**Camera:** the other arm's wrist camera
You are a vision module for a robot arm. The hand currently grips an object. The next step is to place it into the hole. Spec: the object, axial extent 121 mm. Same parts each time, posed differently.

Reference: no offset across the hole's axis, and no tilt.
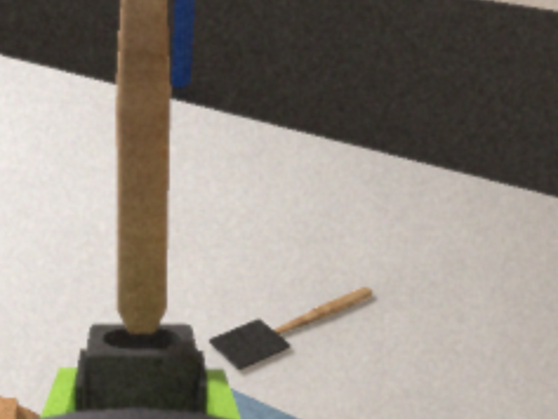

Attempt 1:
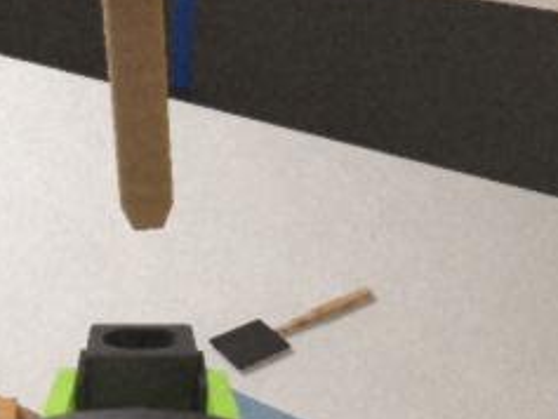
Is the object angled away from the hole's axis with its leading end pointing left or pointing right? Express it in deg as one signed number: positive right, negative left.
+5
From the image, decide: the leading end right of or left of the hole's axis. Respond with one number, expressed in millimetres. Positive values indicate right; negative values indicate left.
+1

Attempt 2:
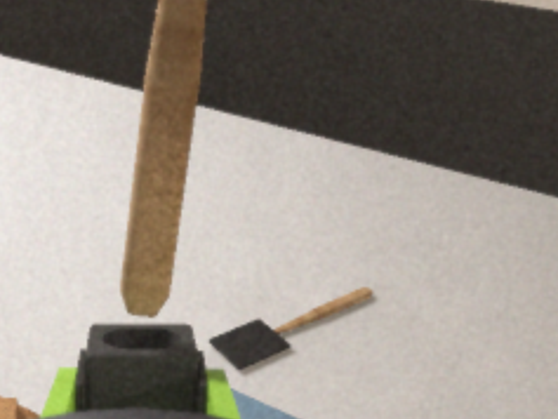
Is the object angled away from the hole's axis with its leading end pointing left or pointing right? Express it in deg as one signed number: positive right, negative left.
-7
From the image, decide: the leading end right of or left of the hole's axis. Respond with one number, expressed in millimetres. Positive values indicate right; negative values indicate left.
0

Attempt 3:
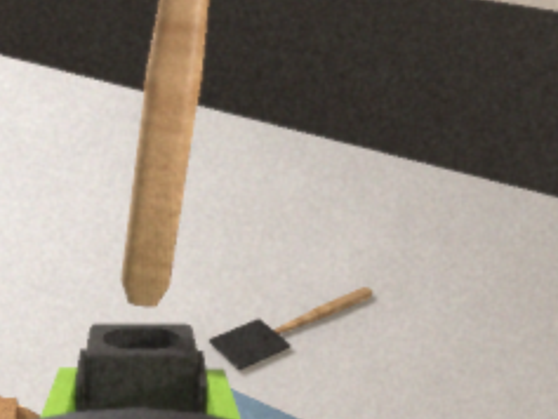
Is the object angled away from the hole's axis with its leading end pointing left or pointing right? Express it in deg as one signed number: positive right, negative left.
-7
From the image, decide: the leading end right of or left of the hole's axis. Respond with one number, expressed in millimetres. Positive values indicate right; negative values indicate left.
0

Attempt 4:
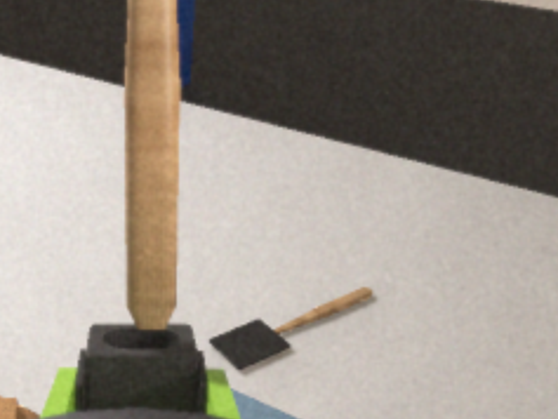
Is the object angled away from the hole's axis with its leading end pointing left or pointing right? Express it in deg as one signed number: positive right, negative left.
0
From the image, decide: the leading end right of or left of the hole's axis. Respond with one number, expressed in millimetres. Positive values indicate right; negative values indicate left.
+2

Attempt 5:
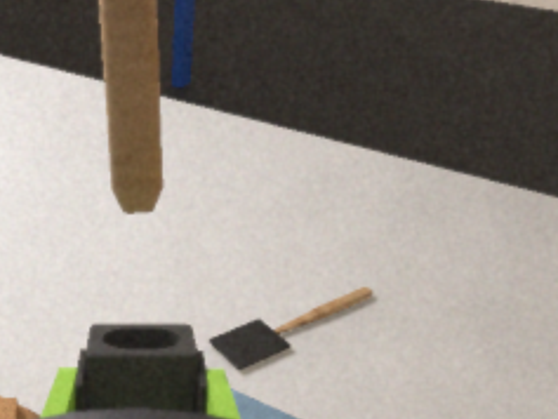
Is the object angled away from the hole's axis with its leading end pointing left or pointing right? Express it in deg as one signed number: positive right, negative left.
+3
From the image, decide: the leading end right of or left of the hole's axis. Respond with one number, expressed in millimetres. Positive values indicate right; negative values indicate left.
-1

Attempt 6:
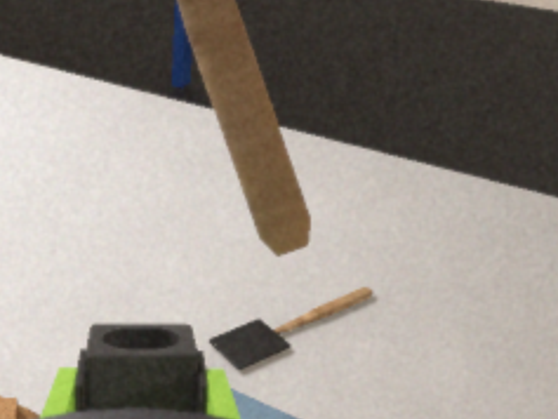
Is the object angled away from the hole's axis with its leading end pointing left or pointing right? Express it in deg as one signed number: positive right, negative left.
+22
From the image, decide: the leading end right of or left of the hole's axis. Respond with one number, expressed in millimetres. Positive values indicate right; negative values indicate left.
+26

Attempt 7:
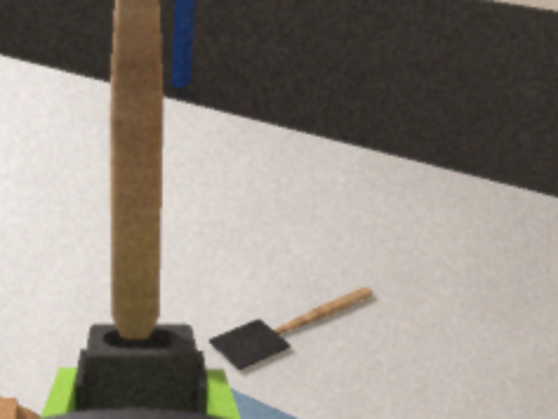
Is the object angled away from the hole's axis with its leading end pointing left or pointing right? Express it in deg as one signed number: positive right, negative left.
0
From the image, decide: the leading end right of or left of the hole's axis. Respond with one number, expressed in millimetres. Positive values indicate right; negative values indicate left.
-1
